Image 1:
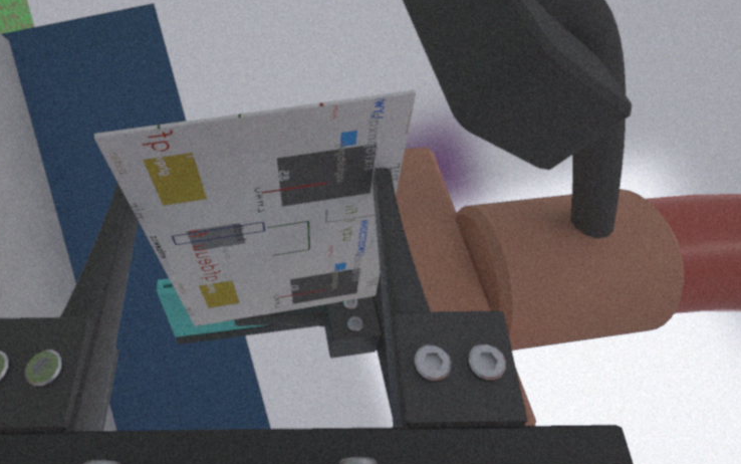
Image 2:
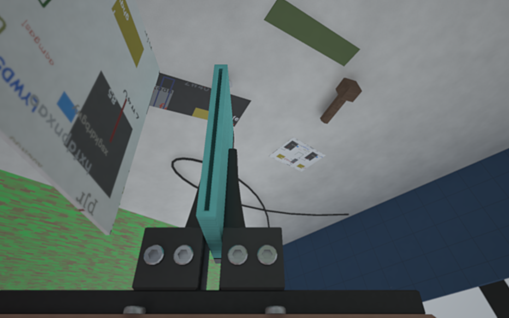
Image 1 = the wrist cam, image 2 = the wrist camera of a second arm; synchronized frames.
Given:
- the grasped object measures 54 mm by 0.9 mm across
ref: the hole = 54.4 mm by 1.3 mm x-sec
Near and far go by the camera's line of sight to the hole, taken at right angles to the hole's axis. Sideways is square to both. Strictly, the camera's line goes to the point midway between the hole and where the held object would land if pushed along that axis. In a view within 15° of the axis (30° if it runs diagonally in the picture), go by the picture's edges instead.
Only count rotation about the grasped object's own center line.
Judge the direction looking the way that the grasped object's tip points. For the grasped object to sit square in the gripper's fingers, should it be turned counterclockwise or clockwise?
clockwise
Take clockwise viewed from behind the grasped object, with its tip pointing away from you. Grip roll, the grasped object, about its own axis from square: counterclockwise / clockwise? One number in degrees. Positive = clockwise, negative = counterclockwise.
-9
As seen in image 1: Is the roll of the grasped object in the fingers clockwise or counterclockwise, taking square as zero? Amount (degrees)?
9° counterclockwise
